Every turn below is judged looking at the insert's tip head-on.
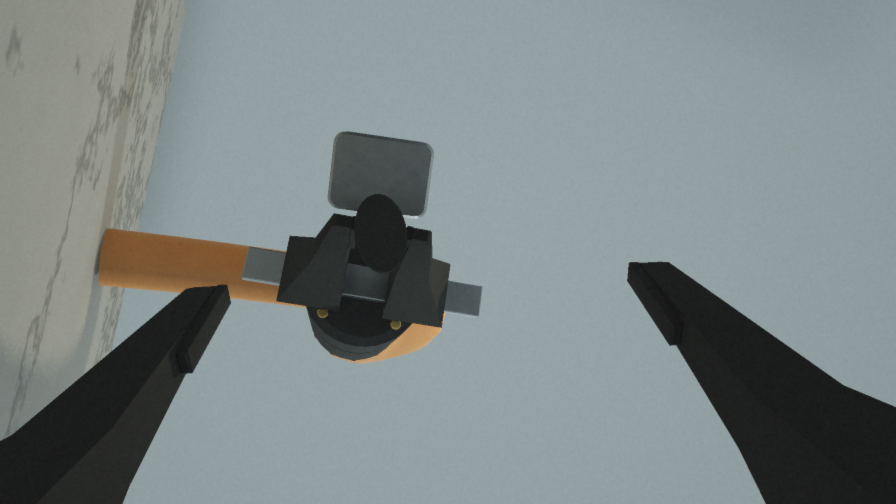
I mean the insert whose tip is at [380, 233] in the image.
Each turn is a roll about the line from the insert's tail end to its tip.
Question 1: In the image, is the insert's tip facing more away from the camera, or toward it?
Toward
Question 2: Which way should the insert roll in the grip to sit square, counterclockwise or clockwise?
Clockwise
